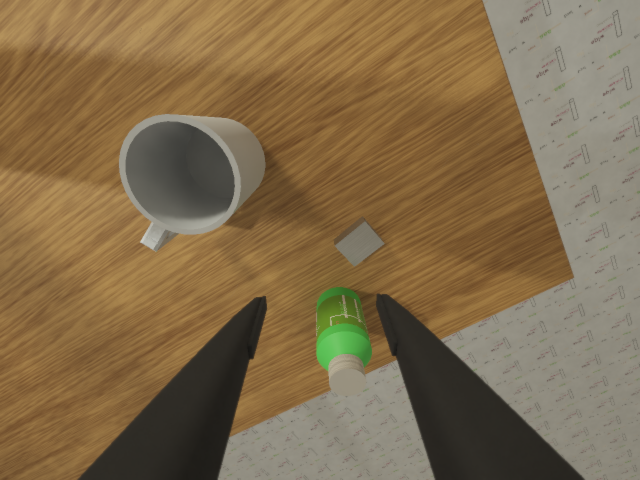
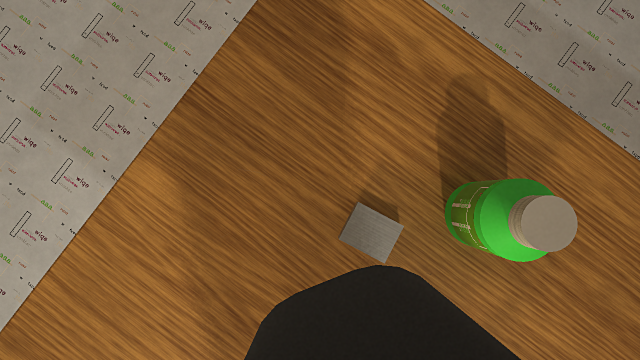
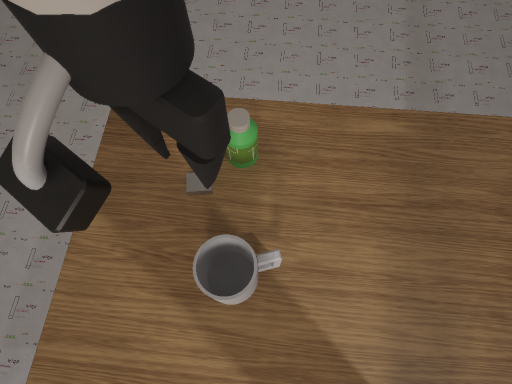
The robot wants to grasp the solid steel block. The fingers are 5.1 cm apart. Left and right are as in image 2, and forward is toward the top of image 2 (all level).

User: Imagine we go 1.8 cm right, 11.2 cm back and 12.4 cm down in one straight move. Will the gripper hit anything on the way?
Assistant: Yes
